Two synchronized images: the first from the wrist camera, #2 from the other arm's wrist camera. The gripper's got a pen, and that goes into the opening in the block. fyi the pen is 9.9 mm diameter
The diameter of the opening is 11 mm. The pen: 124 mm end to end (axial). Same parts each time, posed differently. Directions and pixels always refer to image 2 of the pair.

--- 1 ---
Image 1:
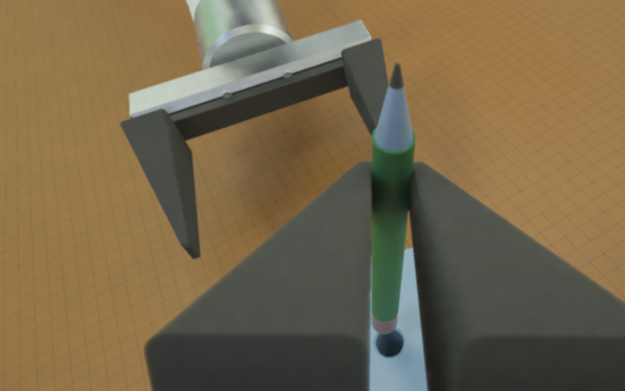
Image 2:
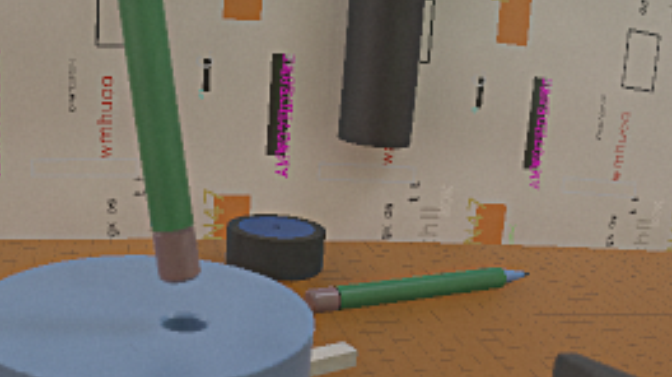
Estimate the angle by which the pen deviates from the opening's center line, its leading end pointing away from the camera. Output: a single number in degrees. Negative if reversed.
-3

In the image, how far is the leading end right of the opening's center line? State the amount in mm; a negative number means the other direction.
-1
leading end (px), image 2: [180, 278]
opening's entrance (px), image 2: [184, 321]
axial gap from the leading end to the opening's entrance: 12 mm

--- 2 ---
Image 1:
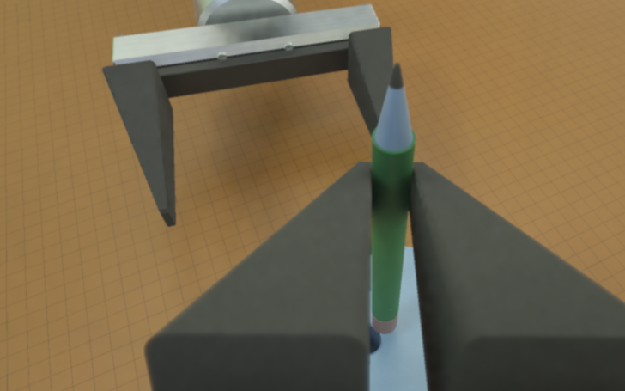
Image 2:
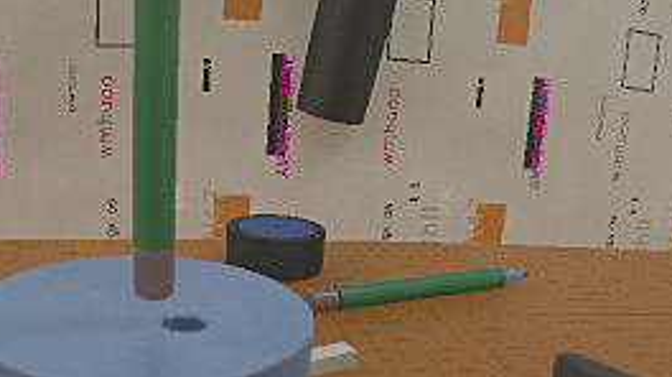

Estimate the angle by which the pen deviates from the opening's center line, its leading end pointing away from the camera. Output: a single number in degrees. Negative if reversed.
2

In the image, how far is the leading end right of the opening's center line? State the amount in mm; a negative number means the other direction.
-7
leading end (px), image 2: [153, 294]
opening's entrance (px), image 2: [184, 321]
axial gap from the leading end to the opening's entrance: 7 mm
